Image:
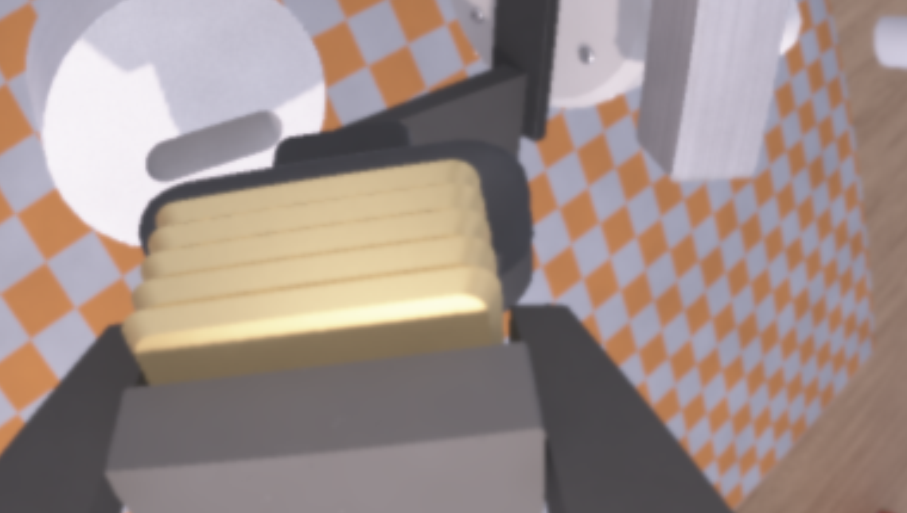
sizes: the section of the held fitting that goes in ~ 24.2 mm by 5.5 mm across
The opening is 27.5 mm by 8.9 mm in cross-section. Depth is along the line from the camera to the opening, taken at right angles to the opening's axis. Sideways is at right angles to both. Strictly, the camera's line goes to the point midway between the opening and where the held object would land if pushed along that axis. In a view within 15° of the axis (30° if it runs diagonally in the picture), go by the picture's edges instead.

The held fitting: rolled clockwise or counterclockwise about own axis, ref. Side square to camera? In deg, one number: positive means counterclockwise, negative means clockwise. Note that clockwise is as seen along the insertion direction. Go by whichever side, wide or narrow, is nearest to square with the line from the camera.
+13
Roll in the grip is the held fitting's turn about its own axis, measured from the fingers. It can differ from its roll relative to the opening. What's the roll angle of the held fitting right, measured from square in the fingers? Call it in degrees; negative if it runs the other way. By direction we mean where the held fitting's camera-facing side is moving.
-7
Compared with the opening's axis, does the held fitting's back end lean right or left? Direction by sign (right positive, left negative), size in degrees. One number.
-24
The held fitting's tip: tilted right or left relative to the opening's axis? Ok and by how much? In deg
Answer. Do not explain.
24° right
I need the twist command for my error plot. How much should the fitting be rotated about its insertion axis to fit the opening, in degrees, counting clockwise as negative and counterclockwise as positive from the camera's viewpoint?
-7°
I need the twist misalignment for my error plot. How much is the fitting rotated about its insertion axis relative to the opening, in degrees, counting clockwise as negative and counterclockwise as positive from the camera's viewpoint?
7°
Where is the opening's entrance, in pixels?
(215, 146)
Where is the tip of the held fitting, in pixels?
(342, 141)
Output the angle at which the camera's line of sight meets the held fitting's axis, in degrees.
31
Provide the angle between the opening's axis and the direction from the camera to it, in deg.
31
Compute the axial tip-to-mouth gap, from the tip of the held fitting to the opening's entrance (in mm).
17
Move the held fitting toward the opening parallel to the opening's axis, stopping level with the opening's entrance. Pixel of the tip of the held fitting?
(304, 104)
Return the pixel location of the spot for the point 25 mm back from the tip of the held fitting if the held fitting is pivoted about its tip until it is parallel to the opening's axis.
(413, 210)
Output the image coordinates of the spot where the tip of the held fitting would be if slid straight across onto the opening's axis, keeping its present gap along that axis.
(245, 188)
